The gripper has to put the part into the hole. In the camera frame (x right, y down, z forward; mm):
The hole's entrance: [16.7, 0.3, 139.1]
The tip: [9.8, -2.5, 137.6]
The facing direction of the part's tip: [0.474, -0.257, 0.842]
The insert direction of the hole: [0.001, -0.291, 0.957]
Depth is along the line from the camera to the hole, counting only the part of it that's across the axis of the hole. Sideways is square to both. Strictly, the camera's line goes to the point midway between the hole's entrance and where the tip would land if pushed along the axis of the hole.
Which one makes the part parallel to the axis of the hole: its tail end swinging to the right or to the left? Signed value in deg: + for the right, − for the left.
27
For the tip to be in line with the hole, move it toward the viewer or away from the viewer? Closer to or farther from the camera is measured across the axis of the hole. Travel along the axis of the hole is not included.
away
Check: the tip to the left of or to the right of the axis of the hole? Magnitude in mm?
left, 5.6 mm
